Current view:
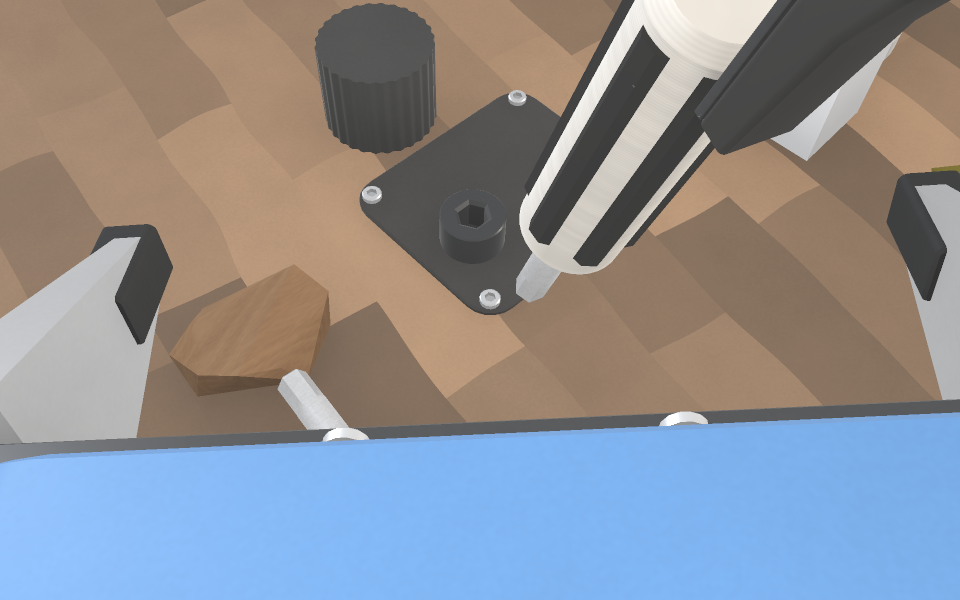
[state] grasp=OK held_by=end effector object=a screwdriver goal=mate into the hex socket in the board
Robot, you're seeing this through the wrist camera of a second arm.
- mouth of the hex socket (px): [472, 214]
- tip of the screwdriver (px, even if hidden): [529, 288]
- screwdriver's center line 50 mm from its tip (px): [592, 194]
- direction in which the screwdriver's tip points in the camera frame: [-0.22, 0.39, 0.90]
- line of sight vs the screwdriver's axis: 29°
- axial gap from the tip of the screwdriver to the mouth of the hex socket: 10.7 mm
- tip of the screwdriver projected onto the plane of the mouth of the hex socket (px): [526, 311]

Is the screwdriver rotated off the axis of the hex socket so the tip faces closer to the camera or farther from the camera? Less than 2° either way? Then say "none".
farther

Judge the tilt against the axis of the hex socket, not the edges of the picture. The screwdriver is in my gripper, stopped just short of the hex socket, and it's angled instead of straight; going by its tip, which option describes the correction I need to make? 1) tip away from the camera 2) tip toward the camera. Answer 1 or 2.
2

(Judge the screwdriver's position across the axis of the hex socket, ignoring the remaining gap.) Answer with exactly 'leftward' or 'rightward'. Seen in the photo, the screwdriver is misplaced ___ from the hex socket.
rightward

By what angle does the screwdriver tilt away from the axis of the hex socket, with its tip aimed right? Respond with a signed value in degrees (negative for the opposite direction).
-12

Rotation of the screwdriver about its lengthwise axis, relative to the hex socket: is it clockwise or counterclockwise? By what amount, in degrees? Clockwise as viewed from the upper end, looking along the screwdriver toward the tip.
clockwise, 15°

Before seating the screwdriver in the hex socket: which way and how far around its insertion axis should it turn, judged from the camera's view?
counterclockwise 15°

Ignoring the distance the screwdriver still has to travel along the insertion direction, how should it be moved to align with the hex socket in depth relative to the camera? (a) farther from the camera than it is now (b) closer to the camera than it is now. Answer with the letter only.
a
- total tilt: 15°
